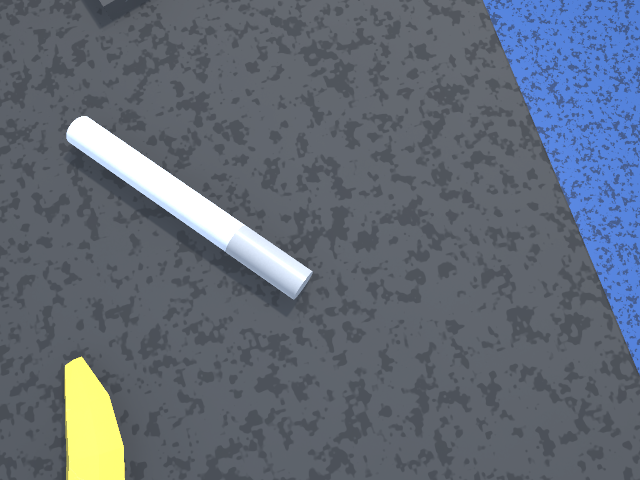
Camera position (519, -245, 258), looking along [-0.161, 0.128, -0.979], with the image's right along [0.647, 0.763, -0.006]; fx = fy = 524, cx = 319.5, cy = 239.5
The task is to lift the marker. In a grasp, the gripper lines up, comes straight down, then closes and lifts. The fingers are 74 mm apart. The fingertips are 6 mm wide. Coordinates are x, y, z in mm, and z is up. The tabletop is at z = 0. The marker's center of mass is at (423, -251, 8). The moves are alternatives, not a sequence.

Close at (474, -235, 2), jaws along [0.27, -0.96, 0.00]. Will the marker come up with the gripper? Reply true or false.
true

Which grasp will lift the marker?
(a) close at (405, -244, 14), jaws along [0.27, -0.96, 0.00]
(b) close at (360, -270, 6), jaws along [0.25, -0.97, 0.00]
(b)

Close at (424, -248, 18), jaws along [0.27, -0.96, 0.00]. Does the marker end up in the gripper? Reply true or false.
false

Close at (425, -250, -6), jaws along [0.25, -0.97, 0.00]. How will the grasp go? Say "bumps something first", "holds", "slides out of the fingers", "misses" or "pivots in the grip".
bumps something first

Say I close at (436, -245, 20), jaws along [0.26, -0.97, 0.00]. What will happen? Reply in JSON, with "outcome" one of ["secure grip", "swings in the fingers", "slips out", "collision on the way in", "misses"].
{"outcome": "misses"}

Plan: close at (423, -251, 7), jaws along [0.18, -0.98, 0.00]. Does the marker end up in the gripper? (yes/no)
yes

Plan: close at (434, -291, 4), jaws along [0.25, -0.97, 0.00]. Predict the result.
A finger hits the marker on the way in.
